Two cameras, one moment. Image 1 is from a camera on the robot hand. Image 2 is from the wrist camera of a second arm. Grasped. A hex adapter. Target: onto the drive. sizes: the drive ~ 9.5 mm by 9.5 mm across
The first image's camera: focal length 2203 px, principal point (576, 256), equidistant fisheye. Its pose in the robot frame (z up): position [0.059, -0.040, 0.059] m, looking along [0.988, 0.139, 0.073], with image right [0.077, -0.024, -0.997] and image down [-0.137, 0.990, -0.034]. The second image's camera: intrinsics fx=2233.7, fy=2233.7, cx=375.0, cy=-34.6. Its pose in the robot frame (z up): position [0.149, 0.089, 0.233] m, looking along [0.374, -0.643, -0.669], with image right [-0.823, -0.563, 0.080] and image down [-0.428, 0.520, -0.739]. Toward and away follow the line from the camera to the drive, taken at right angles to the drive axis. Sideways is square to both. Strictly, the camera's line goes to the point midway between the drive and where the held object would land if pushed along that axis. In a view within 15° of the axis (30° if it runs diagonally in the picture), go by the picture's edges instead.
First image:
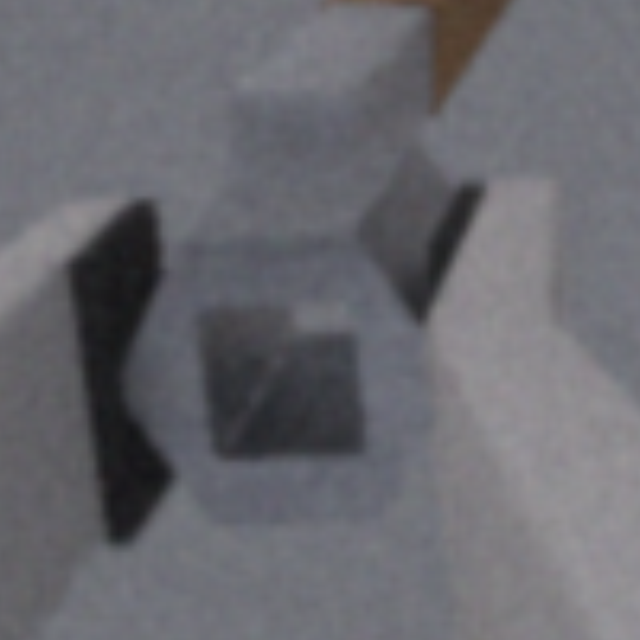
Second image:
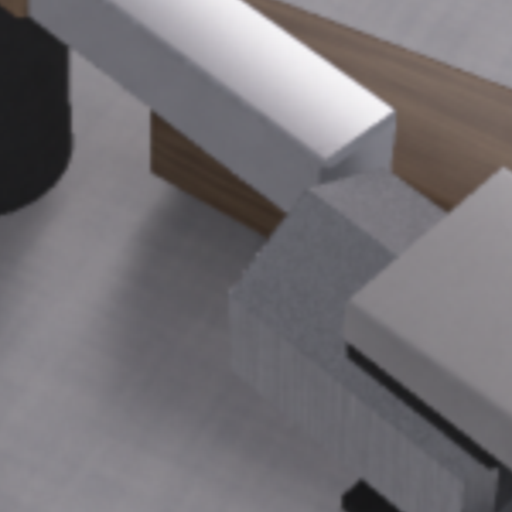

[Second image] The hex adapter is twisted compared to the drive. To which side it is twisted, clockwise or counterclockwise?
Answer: Counterclockwise

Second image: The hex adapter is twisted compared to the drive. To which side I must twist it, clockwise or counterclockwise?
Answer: Clockwise

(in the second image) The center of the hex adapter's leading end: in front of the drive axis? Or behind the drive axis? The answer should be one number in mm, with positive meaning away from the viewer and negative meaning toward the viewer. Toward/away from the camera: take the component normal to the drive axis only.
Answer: -0.5
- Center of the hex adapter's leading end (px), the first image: (354, 265)
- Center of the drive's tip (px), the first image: (293, 156)
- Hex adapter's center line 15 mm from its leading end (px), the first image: (315, 329)
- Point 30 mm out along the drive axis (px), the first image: (191, 275)
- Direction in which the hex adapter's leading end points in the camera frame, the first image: [0.08, -0.28, 0.96]
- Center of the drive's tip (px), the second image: (360, 176)
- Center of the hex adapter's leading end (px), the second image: (305, 266)
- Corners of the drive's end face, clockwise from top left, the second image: (330, 168), (396, 119), (388, 184), (324, 233)
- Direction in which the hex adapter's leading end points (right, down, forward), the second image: [-0.73, -0.50, 0.46]
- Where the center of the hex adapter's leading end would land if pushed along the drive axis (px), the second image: (295, 258)
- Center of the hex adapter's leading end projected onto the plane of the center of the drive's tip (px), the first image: (357, 260)

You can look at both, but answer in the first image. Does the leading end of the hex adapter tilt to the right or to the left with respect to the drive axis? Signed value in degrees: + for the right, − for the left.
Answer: 0.0

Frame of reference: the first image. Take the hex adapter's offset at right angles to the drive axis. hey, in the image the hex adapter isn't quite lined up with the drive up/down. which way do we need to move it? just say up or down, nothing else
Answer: up

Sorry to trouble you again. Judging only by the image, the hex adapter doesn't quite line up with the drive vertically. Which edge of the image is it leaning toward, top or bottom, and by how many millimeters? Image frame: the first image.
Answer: Bottom, 7.7 mm
